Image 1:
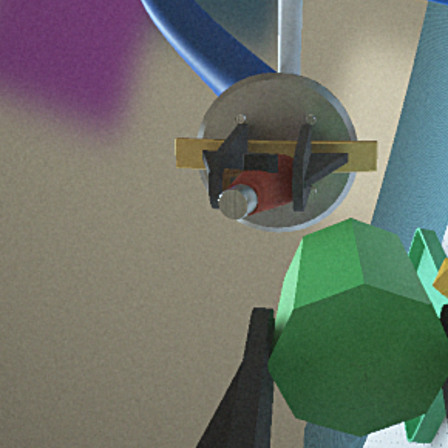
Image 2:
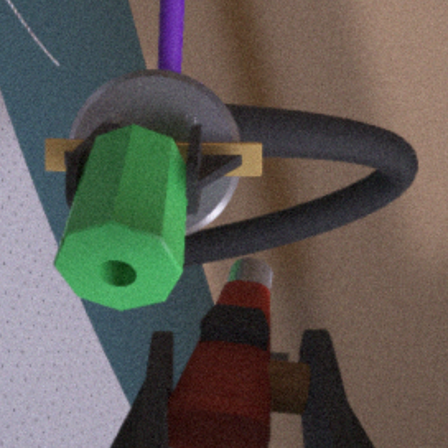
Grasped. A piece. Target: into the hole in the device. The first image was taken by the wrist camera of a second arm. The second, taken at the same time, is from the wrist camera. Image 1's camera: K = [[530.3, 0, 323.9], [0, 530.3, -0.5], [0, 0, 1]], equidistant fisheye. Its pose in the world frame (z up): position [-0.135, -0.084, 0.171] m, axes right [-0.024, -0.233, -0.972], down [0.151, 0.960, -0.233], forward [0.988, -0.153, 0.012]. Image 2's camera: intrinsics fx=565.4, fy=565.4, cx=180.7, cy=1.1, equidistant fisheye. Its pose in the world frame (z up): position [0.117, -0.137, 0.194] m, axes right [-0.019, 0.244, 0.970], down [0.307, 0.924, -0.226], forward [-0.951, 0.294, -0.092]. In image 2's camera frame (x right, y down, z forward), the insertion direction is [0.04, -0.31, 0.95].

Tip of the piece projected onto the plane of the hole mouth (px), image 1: (223, 217)
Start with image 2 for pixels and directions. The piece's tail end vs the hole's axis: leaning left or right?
Left
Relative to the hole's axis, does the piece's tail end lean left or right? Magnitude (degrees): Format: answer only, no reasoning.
Left, 11°
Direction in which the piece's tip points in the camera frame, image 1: [-0.19, -0.14, -0.97]
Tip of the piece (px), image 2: (251, 271)
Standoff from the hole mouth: 16 mm
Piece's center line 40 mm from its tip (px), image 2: (219, 416)
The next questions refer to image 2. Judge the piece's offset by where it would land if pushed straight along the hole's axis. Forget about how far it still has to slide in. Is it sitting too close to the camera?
Yes
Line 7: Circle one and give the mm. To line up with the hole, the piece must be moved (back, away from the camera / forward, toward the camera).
Back, away from the camera, 20 mm
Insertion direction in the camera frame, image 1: [0.00, -0.16, -0.99]
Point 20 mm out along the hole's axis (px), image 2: (106, 328)
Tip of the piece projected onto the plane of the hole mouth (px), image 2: (247, 227)
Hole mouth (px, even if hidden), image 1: (349, 282)
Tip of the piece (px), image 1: (233, 204)
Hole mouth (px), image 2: (117, 273)
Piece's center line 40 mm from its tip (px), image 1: (271, 181)
